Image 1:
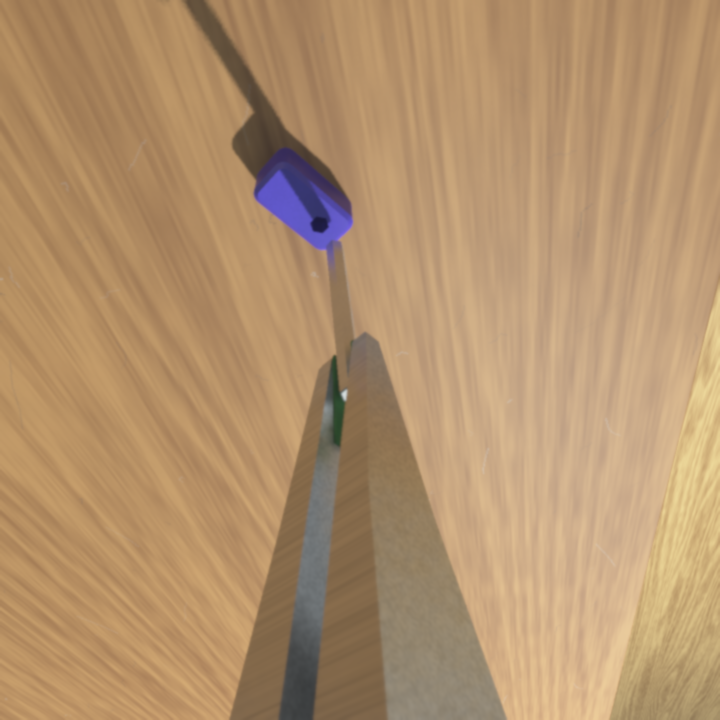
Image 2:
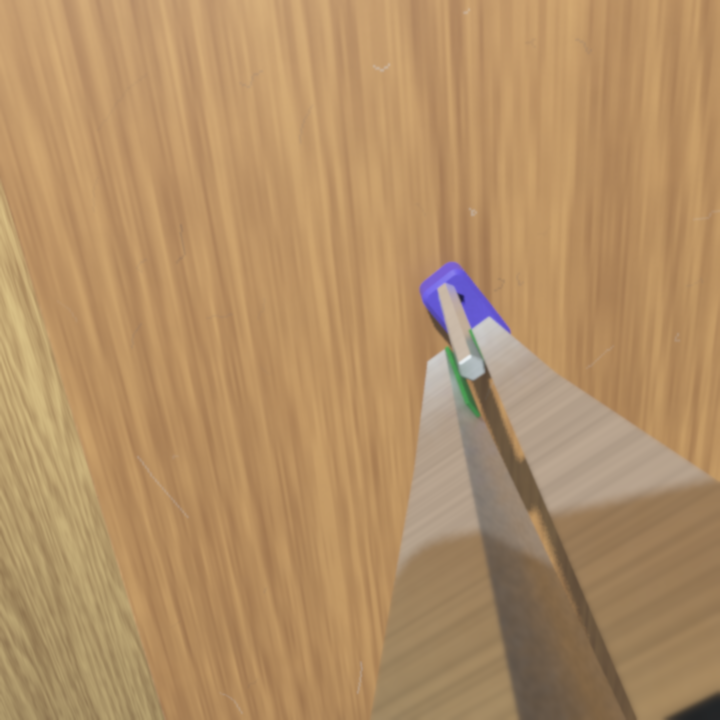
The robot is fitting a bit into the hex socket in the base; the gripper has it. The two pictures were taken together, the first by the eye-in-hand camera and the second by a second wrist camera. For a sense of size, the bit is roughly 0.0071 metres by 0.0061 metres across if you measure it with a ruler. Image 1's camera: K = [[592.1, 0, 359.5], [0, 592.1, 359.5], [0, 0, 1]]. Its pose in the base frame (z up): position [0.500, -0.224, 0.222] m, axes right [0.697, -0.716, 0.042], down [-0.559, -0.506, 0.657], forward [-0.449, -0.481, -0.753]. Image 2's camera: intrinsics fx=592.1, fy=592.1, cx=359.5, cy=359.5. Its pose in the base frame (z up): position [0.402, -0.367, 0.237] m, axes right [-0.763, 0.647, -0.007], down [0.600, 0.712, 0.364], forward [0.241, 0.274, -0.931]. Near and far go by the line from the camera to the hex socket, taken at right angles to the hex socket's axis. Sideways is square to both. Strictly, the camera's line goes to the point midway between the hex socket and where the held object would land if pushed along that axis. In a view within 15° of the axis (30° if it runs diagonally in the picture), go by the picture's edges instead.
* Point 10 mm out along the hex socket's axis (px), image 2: [460, 308]
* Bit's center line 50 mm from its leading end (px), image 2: [459, 332]

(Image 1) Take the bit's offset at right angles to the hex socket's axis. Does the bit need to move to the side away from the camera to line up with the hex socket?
No
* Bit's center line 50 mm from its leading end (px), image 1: [344, 328]
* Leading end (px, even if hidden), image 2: [446, 291]

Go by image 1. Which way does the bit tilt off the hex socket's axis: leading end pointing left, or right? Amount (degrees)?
Left, 3°

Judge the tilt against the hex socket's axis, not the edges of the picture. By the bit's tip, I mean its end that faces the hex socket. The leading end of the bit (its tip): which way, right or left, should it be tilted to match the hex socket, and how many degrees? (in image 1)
Right, 3°
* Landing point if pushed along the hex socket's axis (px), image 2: [443, 286]

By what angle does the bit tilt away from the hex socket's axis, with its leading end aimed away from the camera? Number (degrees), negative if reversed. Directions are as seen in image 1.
-1

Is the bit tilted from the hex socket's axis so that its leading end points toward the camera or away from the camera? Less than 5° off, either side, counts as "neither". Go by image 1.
neither
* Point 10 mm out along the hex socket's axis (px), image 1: [319, 237]
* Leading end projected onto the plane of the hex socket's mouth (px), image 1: [334, 236]
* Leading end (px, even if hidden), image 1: [334, 246]
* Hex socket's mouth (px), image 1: [319, 224]
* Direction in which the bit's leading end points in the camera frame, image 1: [-0.09, -0.67, 0.74]
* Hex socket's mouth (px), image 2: [456, 301]

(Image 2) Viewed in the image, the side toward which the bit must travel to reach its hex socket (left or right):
Right
